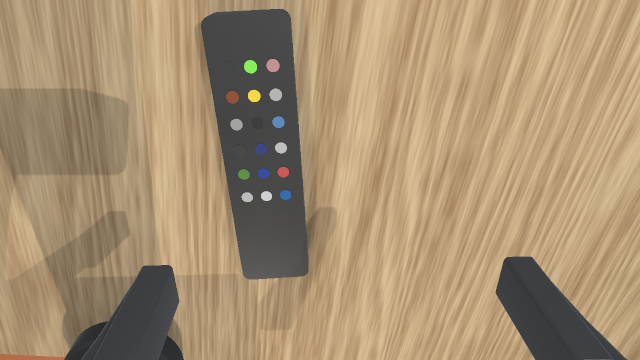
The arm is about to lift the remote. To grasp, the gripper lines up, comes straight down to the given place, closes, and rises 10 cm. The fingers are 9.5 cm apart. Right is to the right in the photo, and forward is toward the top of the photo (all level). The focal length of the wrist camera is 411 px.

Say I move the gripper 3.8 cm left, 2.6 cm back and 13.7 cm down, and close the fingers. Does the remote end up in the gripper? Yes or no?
Yes

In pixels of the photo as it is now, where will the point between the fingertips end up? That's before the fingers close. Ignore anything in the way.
(258, 163)

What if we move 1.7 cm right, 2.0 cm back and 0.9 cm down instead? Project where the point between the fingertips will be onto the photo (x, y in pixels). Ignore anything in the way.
(387, 304)

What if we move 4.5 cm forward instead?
(344, 135)

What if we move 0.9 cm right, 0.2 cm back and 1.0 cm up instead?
(375, 308)

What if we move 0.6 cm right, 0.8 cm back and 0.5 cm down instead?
(357, 288)

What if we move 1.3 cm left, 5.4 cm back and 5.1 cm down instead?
(301, 296)

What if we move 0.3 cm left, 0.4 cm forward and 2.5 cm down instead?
(324, 221)
